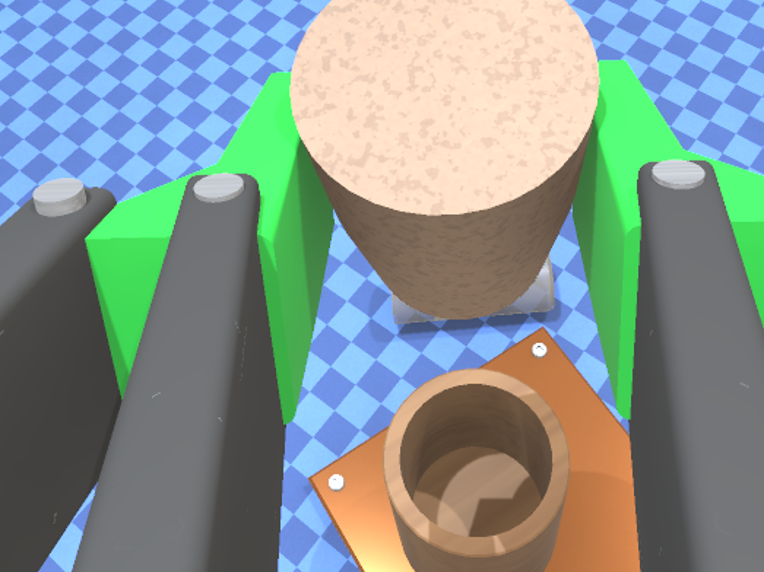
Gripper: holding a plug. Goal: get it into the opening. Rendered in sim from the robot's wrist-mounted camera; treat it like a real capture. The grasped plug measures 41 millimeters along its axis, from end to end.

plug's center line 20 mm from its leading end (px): [451, 167]
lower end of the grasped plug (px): [458, 233]
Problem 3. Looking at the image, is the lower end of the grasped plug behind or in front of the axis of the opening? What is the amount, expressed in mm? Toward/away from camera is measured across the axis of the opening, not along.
4.9 mm behind
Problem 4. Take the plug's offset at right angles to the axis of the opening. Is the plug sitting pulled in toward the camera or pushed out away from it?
Pushed out away from the camera, 4.9 mm.
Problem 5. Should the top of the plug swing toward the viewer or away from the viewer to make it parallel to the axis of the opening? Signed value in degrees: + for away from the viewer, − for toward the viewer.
6
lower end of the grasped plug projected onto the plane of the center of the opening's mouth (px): [467, 433]
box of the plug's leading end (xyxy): [370, 155, 548, 319]
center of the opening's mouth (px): [475, 457]
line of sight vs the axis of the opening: 18°
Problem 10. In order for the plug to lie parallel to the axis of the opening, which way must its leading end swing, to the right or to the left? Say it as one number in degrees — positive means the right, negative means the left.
-1
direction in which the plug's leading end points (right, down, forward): [0.09, 0.51, 0.85]
